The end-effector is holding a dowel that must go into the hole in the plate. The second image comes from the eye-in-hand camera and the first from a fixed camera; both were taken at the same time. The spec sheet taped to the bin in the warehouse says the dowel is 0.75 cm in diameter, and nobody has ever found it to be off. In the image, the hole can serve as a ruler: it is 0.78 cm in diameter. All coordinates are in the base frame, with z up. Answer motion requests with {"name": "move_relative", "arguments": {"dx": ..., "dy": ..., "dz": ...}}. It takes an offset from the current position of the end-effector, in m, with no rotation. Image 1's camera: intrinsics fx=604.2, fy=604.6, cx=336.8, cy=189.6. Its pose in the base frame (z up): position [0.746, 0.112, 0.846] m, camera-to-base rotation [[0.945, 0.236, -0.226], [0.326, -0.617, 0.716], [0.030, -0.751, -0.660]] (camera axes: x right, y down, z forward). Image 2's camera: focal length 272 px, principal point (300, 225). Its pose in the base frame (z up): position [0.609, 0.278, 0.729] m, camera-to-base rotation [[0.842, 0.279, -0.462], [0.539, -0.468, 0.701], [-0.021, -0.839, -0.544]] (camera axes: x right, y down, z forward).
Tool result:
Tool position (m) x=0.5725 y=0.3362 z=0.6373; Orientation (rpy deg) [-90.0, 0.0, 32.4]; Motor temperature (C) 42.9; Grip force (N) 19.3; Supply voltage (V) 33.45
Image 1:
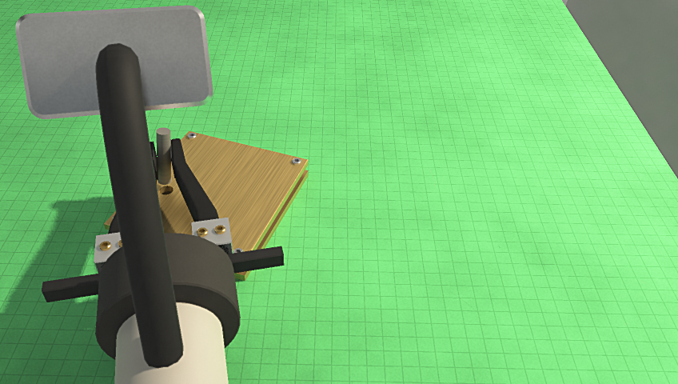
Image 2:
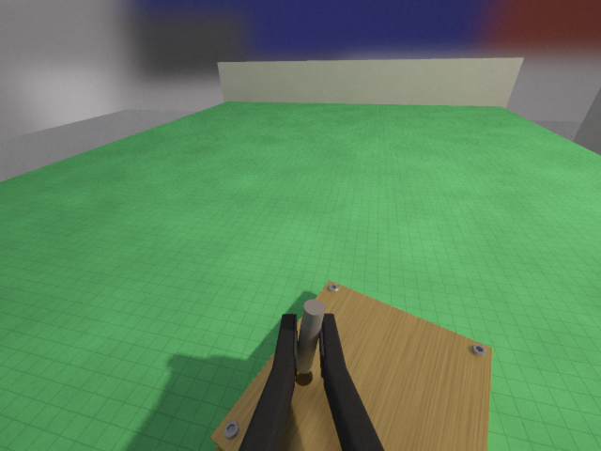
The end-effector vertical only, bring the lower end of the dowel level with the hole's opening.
{"name": "move_relative", "arguments": {"dx": 0.0000, "dy": 0.0000, "dz": -0.0057}}
